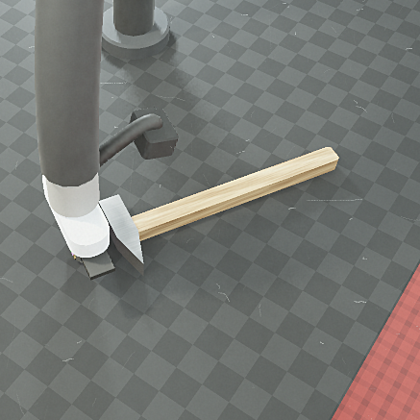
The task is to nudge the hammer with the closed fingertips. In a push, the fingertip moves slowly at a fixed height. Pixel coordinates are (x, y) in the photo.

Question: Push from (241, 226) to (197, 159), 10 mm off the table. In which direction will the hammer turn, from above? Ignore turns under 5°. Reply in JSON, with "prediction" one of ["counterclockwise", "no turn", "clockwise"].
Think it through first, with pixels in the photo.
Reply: In the photo, it goes mostly up.
The center of mass is at (140, 223).
The push's line passes right of the center of mass.
Pushing up, right of the center of mass, turns it counterclockwise.
Answer: {"prediction": "counterclockwise"}
